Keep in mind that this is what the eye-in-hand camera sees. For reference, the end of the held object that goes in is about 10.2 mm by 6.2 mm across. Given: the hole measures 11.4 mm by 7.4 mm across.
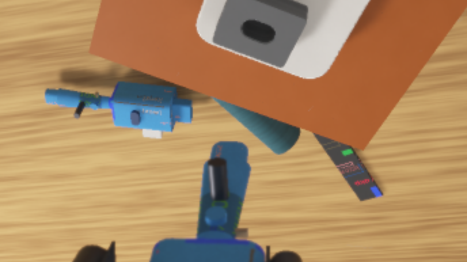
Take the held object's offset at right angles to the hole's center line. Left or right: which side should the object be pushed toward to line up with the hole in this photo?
right
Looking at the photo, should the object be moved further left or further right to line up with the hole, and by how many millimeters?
Further right, 1 mm
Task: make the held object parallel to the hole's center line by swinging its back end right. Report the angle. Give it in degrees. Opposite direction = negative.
-2
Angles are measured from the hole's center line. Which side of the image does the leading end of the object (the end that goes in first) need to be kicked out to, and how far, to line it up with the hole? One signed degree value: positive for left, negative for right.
-2°
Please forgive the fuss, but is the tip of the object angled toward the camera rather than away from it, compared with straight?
No
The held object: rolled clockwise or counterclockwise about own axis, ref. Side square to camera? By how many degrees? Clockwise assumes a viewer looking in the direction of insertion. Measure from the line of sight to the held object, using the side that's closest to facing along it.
Counterclockwise, 10 deg
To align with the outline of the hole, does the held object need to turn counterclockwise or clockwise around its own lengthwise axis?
Clockwise
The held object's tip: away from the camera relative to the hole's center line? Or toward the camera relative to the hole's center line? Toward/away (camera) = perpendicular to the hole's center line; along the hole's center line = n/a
Away
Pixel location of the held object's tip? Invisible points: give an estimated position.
[230, 149]
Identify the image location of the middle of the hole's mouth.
[258, 31]
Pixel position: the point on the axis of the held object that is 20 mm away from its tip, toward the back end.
[221, 199]
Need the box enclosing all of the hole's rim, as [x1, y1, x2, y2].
[241, 20, 275, 43]
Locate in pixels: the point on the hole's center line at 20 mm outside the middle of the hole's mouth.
[250, 70]
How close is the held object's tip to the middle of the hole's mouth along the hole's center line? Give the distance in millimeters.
49 mm
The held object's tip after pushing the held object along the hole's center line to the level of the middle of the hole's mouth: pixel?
[253, 42]
